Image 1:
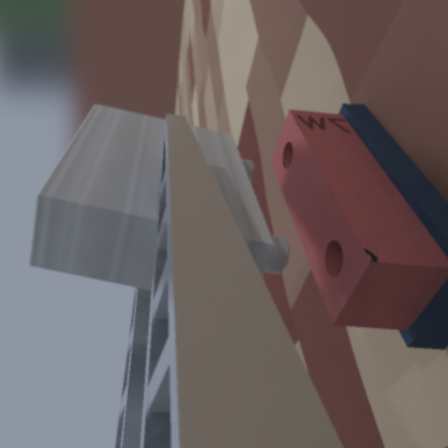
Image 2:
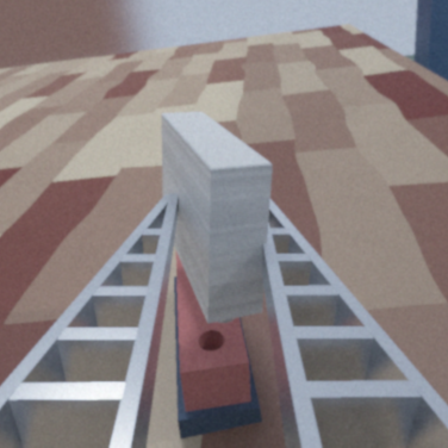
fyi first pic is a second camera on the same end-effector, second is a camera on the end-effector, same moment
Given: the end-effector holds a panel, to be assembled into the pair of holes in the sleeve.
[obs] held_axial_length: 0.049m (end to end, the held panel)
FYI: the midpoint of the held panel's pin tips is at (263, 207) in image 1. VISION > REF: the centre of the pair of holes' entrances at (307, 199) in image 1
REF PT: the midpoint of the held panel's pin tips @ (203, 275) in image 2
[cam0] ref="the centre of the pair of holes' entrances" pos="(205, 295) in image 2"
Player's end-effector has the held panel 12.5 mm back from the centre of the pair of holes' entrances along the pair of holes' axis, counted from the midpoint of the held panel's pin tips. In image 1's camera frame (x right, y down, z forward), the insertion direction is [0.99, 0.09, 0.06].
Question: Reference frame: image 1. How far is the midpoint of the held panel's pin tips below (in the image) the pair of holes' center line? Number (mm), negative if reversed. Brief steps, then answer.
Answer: Leading end at (263, 207), pair of holes at (307, 199)
Gap along the axis ≈ 12.5 mm
Pushed straight in, it lands at (312, 212)
Its miss has a component of 12.3 px toward the bottom of the picture
Scale that way ≈ 3.92 px/mm
Offset = 12.3 / 3.92 = 3.1 mm
Final answer: 3.1
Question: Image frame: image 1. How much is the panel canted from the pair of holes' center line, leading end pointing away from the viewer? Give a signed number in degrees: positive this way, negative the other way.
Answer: 0
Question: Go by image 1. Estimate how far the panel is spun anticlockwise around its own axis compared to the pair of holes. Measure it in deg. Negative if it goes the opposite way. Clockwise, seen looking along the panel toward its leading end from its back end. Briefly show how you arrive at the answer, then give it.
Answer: Across its leading end, its midline runs from (259, 220) to (268, 195)
Matched to the pair of holes, that would run from (258, 218) to (269, 196)
So it's rolled about 12° anticlockwise
Final answer: 12
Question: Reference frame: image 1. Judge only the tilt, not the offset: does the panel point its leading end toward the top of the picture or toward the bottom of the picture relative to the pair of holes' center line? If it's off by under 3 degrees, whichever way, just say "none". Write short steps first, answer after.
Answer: Leading end at (263, 207)
30 mm back along its center line: (146, 182)
If it were straight, that would be at (144, 197)
The difference has a component of 15.3 px toward the top of the picture
At about 4.07 px/mm, that's 15.3 / 4.07 = 3.8 mm
Its back end leans asin(3.8 / 30) = 7° that way, so its leading end points toward the bottom of the picture
Final answer: down
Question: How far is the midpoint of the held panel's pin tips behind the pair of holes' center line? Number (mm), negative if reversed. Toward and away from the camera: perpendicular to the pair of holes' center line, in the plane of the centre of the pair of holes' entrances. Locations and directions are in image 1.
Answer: -3.7
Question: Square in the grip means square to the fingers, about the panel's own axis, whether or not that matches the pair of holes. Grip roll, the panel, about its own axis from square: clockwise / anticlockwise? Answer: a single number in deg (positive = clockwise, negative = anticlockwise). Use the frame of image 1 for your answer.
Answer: -18
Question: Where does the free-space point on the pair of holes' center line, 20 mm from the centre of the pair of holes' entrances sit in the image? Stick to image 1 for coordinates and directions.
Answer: (231, 192)
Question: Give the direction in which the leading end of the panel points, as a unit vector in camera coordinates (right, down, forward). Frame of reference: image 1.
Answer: [0.98, 0.21, 0.05]
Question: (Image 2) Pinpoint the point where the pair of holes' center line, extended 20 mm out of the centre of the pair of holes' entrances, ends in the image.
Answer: (201, 248)
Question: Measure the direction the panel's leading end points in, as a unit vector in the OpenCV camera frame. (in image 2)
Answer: [-0.03, 0.95, 0.32]
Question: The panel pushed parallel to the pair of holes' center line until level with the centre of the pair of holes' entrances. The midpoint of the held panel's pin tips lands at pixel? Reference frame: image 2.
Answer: (206, 304)
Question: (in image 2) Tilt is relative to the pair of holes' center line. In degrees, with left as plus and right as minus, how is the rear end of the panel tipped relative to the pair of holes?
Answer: -5°
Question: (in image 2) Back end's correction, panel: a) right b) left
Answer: b
